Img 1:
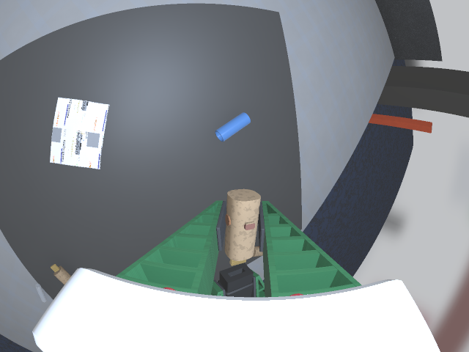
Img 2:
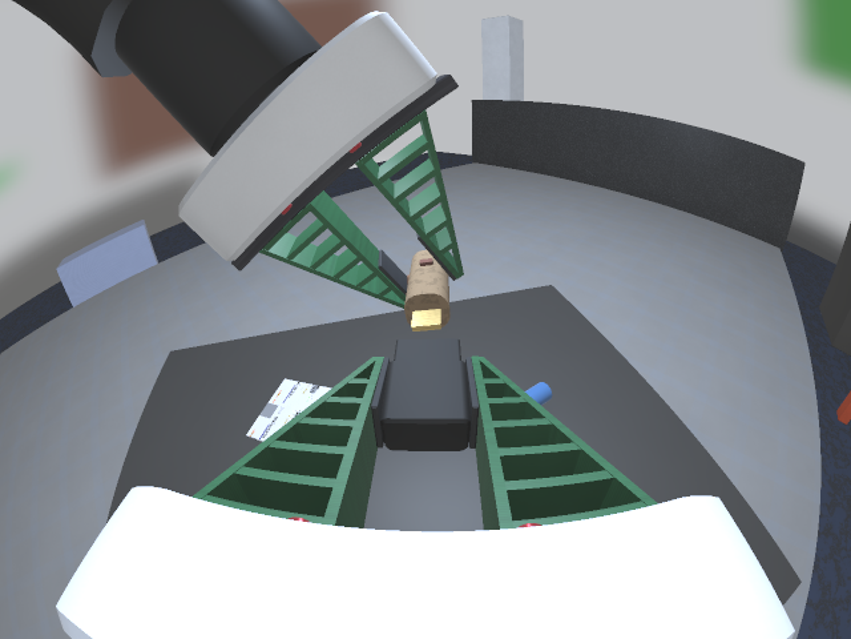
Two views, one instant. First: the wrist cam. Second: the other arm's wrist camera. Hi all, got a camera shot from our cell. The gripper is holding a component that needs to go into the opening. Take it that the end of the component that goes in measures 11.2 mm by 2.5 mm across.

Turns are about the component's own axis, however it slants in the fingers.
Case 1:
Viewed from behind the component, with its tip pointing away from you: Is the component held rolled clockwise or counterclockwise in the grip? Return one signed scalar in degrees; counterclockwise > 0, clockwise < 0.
29
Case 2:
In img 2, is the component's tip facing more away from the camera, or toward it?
toward
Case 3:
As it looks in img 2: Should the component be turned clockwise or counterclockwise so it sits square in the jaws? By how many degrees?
counterclockwise, 29°
